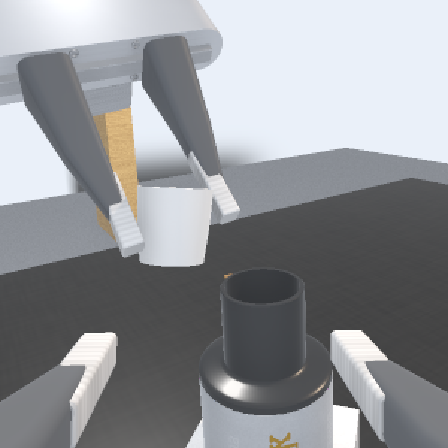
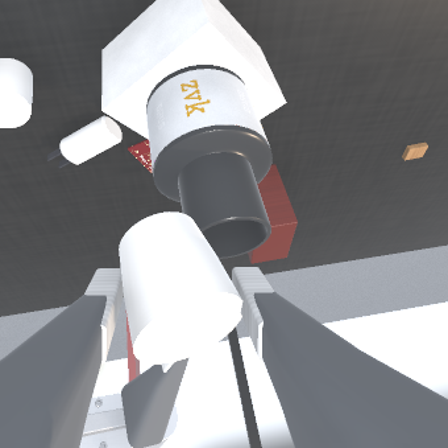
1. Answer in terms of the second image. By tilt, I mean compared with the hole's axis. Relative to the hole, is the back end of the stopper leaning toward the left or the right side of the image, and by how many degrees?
Toward the right side, 12.7 degrees
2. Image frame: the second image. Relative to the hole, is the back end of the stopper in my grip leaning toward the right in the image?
Yes
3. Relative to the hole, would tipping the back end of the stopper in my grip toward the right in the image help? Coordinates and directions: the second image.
No
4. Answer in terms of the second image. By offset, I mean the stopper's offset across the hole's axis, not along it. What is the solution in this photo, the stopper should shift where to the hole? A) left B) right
B
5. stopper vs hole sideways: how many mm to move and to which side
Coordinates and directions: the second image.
28.0 mm, right
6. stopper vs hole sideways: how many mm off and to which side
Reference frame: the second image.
28.0 mm, left
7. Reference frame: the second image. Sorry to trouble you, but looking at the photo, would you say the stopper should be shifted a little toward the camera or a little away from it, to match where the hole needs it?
away
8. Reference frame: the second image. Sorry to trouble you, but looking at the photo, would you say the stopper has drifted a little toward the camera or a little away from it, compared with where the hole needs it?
toward
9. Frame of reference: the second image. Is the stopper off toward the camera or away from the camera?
toward the camera
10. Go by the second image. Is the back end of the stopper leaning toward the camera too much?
Yes
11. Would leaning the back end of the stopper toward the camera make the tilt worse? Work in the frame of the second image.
Yes
